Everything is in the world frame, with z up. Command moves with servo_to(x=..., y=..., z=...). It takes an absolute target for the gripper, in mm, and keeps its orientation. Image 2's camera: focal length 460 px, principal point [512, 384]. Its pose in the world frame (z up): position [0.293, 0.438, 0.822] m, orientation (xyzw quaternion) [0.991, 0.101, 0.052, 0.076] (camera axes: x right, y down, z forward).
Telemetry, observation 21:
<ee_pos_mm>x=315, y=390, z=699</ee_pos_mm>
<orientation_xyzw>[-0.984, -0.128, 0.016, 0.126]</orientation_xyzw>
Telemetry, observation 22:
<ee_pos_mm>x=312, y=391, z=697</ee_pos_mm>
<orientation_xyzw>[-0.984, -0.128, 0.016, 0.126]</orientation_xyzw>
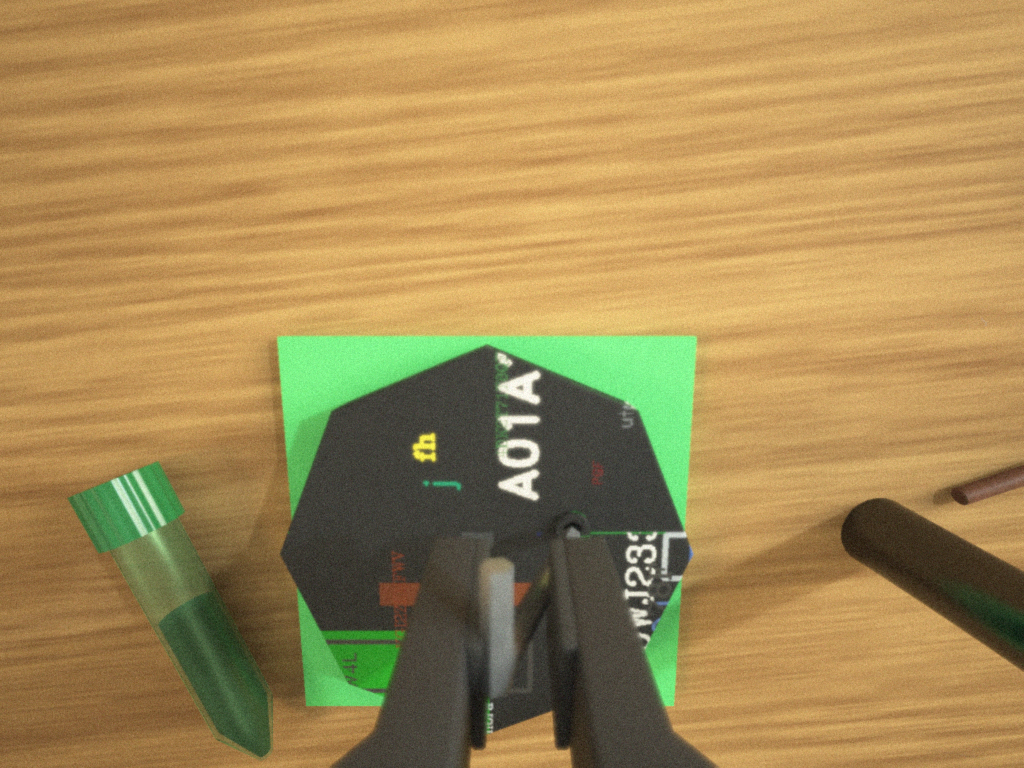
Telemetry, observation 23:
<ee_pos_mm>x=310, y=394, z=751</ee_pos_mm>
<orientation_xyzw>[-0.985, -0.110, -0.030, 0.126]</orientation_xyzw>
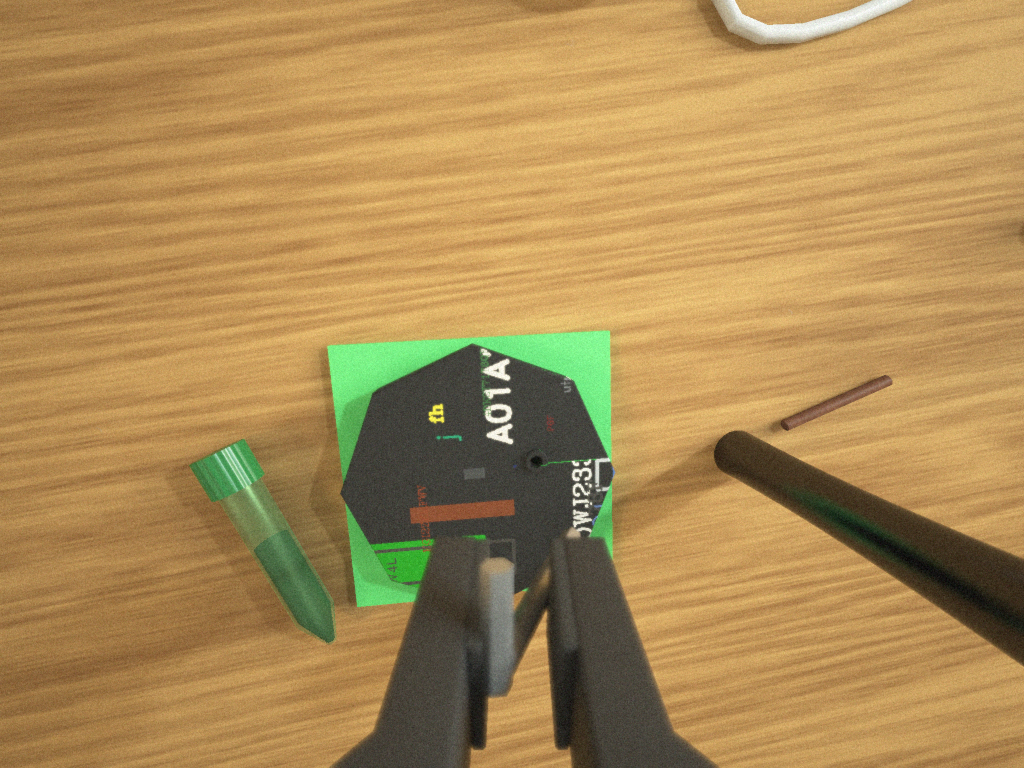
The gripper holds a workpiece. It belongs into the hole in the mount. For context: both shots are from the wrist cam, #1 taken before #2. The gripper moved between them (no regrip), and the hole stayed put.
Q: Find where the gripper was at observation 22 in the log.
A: x=312, y=391, z=697
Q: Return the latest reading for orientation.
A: [-0.985, -0.110, -0.030, 0.126]
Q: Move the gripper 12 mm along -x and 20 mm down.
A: servo_to(x=298, y=394, z=731)
